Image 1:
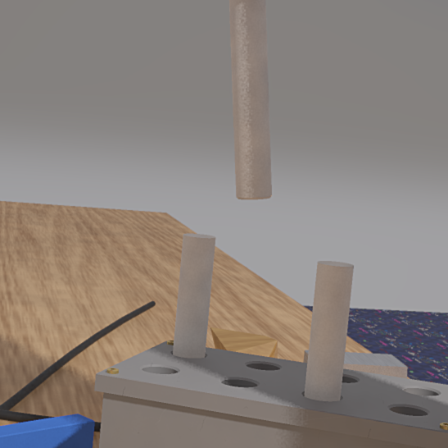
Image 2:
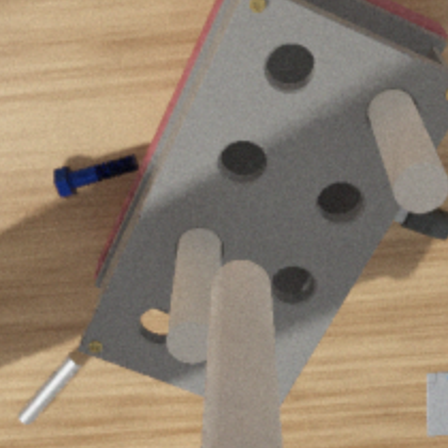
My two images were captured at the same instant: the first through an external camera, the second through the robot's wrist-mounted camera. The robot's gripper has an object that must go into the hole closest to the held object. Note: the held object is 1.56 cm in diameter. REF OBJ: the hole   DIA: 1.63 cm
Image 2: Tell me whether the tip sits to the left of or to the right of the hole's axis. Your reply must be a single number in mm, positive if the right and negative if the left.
-0.7
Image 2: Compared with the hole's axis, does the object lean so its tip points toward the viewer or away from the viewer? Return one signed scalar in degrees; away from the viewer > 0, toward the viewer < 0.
7
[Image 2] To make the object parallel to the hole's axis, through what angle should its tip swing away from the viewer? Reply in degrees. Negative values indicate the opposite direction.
-7
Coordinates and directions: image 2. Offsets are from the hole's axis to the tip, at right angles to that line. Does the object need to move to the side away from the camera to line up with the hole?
Yes
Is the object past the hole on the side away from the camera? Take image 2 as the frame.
No
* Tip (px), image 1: (254, 198)
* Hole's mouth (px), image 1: (239, 382)
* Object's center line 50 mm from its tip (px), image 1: (250, 82)
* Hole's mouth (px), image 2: (243, 163)
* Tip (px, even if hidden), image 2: (241, 285)
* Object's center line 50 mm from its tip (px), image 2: (241, 382)
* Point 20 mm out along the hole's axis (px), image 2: (243, 188)
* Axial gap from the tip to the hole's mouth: 81.4 mm
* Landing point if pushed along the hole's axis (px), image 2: (241, 159)
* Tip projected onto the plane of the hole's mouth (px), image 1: (236, 382)
